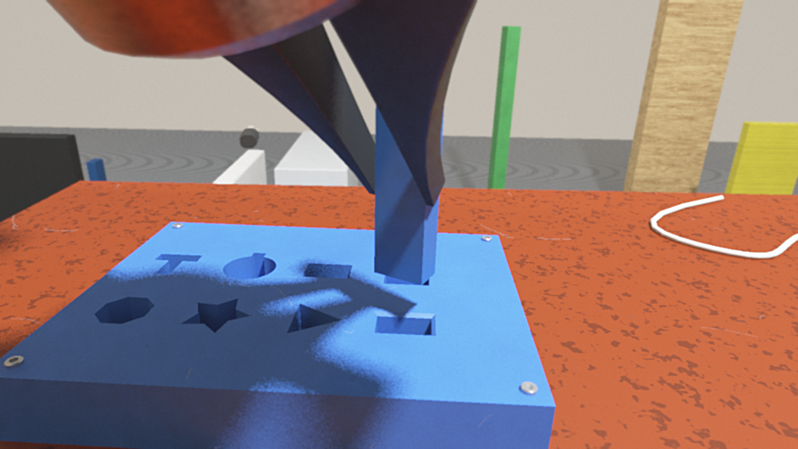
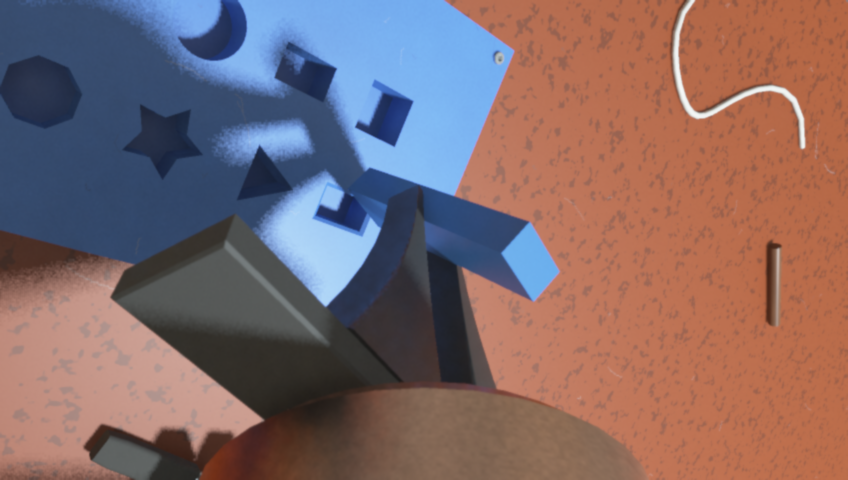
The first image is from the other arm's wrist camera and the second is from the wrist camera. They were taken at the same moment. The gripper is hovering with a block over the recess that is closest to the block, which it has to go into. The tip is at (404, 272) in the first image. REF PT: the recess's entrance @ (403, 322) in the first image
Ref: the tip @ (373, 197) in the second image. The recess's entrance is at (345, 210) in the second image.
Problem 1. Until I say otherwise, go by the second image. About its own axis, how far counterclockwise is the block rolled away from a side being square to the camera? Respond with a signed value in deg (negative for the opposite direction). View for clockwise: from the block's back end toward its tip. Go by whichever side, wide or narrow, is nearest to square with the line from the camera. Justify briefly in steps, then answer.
Across its tip, its midline runs from (363, 208) to (384, 186)
Square to the camera, that would run from (367, 211) to (379, 183)
So it's rolled about 26° clockwise
Answer: -26

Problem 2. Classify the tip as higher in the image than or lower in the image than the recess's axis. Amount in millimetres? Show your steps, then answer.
Tip at (373, 197), recess at (345, 210)
Gap along the axis ≈ 13.5 mm
Pushed straight in, it lands at (352, 188)
Its miss has a component of 22.7 px up in the image
Scale that way ≈ 3.15 px/mm
Offset = 22.7 / 3.15 = 7.2 mm
Answer: higher, 7.2 mm

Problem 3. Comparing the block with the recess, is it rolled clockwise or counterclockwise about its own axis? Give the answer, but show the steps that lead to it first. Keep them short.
Across its tip, its midline runs from (363, 208) to (384, 186)
Matched to the recess, that would run from (367, 211) to (379, 183)
So it's rolled about 26° clockwise
Answer: clockwise
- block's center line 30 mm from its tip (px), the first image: (407, 180)
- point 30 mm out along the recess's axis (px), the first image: (406, 232)
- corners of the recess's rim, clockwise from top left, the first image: (377, 313), (431, 315), (432, 333), (374, 330)
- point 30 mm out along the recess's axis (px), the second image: (393, 233)
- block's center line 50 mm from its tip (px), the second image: (476, 239)
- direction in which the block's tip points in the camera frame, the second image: [-0.55, -0.26, 0.79]
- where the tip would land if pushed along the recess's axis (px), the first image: (403, 310)

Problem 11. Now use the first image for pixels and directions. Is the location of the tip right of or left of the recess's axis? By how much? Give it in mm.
left, 0.3 mm

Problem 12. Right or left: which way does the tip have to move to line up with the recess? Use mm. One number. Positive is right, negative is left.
0.3
